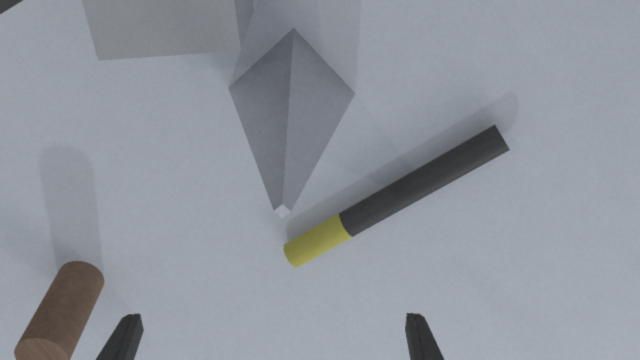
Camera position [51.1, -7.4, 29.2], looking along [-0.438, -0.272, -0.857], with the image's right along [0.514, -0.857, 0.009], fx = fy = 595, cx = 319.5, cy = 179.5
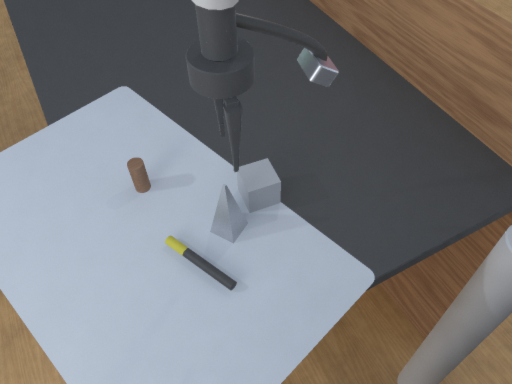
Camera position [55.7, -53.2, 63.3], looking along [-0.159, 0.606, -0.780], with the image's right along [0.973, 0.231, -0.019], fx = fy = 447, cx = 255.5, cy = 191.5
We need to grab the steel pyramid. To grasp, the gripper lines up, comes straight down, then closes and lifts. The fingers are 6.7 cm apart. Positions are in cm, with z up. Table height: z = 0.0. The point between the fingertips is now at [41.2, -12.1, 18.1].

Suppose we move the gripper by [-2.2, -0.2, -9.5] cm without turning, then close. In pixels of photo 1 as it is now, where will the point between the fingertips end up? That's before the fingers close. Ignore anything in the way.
[266, 190]

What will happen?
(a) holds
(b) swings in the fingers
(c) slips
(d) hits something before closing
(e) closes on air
c
